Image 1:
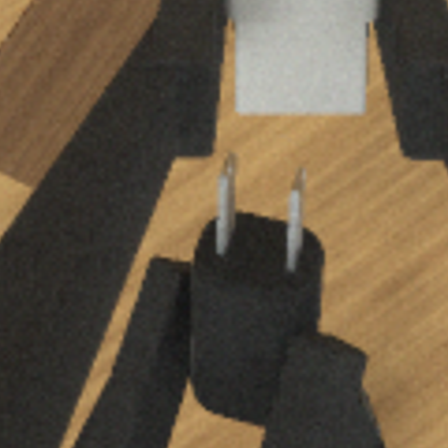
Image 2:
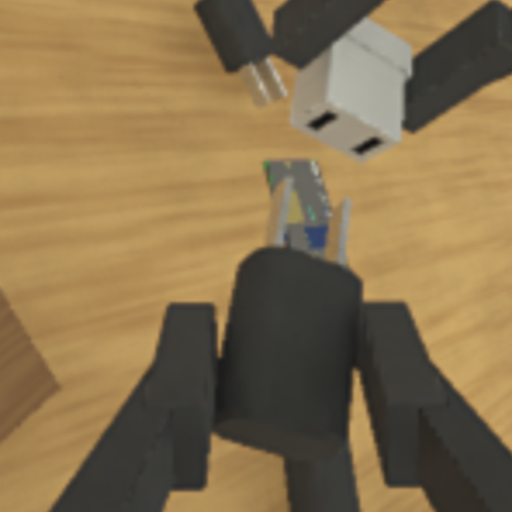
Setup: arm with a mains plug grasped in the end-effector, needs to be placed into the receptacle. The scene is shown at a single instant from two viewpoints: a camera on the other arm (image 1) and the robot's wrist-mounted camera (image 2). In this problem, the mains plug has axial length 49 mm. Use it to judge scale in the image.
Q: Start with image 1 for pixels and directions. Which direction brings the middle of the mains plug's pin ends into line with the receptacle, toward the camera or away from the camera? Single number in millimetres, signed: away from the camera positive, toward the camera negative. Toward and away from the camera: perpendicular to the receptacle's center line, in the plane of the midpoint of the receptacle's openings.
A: -1
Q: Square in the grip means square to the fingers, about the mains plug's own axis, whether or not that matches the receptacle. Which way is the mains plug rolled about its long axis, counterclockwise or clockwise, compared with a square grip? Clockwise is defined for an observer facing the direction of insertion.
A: Clockwise
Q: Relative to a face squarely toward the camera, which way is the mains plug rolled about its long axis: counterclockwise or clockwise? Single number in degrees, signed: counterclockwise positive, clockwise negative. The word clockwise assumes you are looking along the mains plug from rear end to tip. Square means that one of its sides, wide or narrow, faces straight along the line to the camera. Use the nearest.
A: 12
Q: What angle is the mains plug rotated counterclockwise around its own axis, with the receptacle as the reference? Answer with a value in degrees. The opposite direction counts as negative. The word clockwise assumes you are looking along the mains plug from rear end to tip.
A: 14
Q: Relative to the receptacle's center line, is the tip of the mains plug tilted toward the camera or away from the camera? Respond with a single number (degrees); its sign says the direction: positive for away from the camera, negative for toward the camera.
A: 0
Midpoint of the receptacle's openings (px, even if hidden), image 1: (299, 88)
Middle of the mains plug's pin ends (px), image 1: (263, 170)
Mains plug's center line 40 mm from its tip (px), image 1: (255, 346)
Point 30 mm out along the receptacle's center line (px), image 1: (297, 231)
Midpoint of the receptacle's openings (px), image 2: (345, 133)
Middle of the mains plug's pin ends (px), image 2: (312, 193)
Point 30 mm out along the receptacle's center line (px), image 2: (332, 261)
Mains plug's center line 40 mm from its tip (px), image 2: (282, 390)
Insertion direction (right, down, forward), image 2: [0.13, -0.81, 0.57]
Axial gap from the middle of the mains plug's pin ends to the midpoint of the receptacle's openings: 17 mm
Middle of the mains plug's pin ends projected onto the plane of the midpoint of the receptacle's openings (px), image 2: (321, 122)
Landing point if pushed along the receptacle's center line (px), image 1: (262, 86)
